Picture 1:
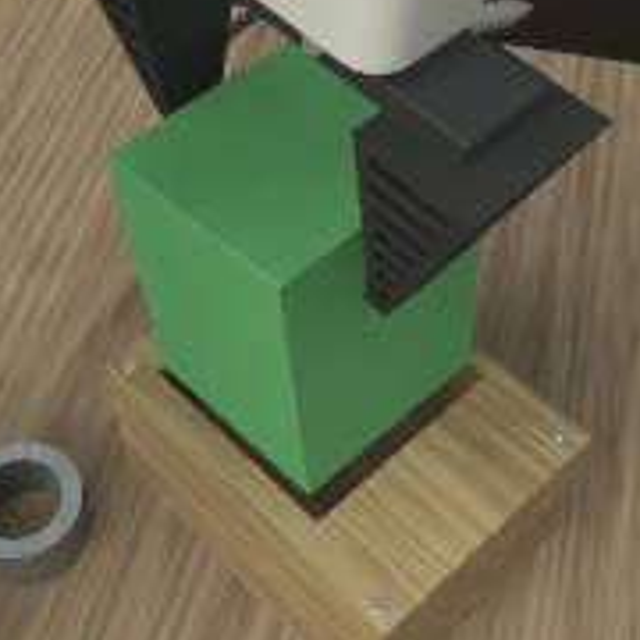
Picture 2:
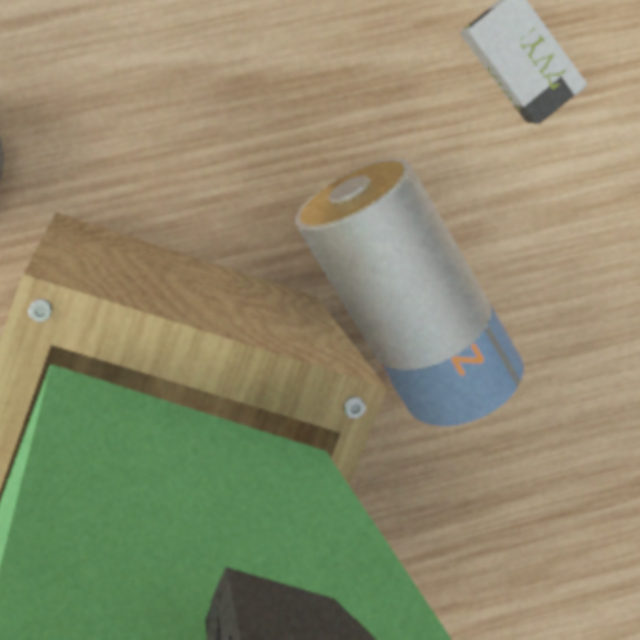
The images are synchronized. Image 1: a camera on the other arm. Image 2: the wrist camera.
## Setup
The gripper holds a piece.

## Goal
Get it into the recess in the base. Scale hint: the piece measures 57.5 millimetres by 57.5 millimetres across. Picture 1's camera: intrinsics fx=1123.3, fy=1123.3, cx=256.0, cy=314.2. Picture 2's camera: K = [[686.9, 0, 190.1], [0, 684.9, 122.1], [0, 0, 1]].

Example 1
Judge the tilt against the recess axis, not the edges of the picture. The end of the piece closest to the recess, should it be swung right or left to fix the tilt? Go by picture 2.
It should be swung right.
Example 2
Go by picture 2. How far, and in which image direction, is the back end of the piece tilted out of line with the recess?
2.2° to the right
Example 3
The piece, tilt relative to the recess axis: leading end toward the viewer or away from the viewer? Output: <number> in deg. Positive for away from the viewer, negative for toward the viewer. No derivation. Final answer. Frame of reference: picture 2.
5.7
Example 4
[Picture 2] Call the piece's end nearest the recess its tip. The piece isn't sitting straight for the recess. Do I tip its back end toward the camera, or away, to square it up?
Away
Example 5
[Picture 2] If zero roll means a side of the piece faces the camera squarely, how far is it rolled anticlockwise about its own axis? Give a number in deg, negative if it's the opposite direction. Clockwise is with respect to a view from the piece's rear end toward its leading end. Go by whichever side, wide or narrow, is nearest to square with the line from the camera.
-24.1
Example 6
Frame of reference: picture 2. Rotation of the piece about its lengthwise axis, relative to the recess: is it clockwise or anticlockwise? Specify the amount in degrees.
clockwise, 0.8°
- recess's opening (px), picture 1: x=319, y=374
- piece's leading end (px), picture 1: x=315, y=363
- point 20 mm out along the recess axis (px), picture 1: x=319, y=330
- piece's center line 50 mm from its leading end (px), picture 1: x=299, y=228
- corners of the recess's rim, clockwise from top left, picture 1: x=157, y=371, x=321, y=248, x=484, y=376, x=316, y=523
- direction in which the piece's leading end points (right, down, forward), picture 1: [0.11, 0.65, 0.75]
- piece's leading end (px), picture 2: x=141, y=550
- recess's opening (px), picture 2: x=148, y=529
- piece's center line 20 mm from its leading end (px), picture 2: x=146, y=624
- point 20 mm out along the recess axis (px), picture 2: x=150, y=606
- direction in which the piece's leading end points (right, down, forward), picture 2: [-0.12, 0.01, 0.99]
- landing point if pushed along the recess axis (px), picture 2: x=141, y=527
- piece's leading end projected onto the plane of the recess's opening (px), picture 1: x=315, y=377
